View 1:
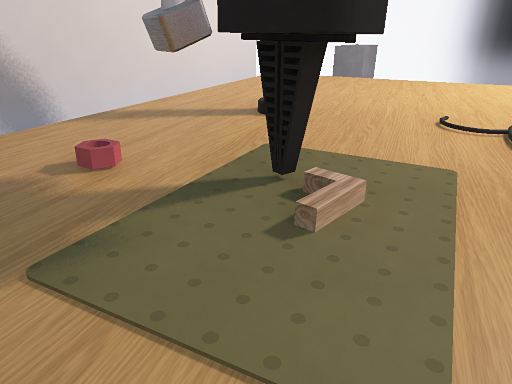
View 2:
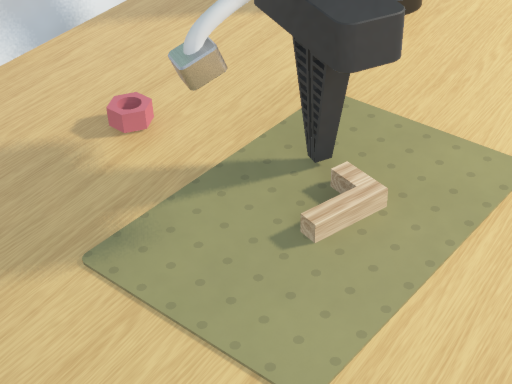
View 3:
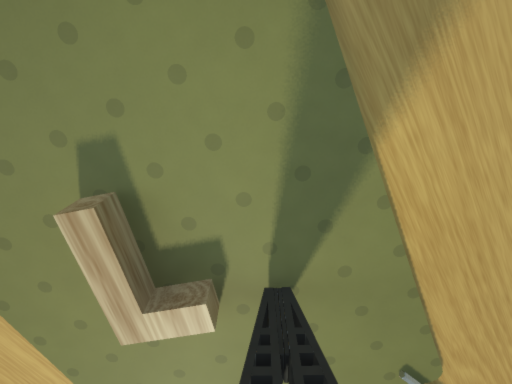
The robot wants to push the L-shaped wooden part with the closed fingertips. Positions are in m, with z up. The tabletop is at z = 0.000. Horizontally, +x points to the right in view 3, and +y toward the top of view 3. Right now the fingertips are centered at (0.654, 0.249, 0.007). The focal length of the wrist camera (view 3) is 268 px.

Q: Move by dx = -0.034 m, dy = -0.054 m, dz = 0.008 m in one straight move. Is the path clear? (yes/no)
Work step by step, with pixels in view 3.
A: Path of the gripper's tip: (277, 300) to (217, 383)
Height above the table: 0.007 m to 0.015 m
Nothing is in the way.
Answer: yes

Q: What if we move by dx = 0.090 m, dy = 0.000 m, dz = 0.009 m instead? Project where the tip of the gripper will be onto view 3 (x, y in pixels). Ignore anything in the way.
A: (458, 313)
